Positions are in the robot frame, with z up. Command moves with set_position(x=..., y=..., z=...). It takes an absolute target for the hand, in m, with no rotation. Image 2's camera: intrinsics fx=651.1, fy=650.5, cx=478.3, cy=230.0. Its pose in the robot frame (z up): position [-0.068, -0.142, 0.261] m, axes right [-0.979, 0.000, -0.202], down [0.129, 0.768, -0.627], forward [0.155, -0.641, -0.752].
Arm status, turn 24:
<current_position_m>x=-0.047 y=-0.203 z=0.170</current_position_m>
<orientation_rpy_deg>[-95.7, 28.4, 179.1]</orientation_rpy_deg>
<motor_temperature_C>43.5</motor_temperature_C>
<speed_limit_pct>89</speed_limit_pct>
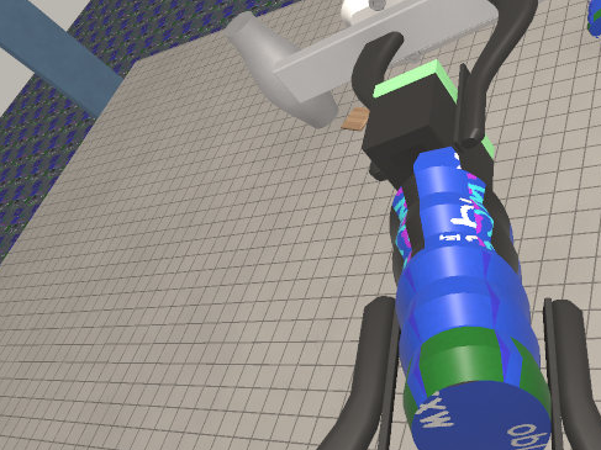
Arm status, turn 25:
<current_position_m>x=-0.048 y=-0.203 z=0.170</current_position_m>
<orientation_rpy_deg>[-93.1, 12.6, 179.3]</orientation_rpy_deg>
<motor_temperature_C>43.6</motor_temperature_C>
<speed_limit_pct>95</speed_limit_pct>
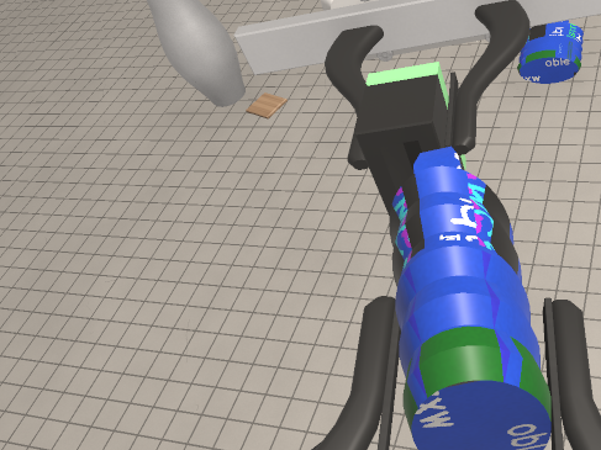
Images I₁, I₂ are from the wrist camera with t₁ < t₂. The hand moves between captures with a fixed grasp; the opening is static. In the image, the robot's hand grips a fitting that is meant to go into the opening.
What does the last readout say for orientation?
[-93.1, 12.6, 179.3]

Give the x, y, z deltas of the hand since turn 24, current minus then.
x=-0.001 y=0.000 z=0.000
